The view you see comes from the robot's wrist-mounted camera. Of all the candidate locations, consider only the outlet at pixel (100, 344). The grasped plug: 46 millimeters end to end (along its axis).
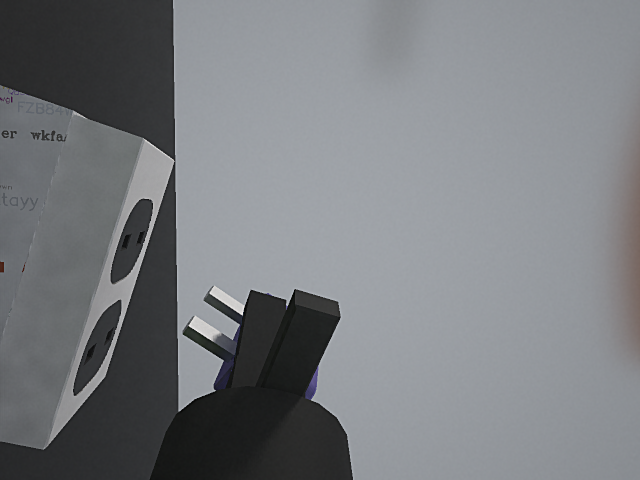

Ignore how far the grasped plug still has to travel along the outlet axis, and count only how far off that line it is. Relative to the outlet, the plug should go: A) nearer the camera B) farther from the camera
B
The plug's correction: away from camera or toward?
Away from the camera.
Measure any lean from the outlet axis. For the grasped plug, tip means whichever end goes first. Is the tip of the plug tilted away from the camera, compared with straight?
No
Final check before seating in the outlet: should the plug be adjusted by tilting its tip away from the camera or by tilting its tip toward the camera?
It should be adjusted by tilting its tip 5° away from the camera.
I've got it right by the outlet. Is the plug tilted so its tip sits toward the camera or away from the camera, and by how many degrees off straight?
Tip toward the camera, 5°
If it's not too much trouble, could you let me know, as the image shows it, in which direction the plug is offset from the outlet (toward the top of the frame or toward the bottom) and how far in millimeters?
Toward the top of the frame, 22 mm
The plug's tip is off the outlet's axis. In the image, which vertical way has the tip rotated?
Up
